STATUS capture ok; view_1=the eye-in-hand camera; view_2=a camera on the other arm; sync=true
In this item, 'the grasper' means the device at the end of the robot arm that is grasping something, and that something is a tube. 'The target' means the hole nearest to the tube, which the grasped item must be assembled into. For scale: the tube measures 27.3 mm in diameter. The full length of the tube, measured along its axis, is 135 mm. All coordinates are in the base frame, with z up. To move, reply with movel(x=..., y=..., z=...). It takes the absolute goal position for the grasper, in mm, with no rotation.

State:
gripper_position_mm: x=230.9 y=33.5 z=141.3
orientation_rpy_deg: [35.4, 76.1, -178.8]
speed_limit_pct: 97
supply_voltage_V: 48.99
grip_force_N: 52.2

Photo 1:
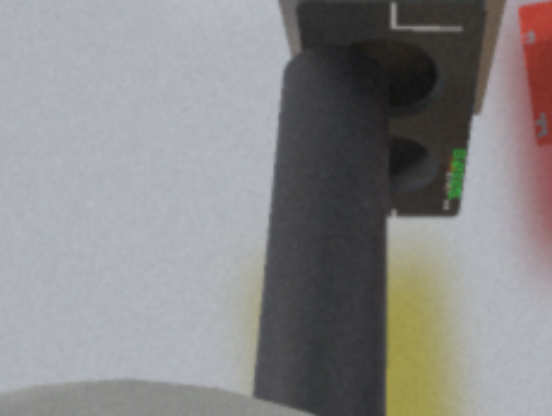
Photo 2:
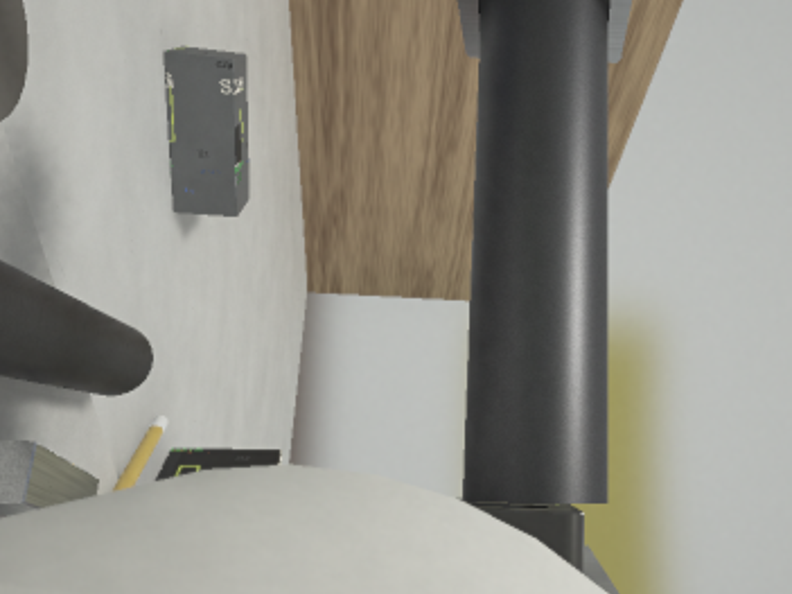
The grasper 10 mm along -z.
movel(x=230.9, y=33.5, z=131.3)
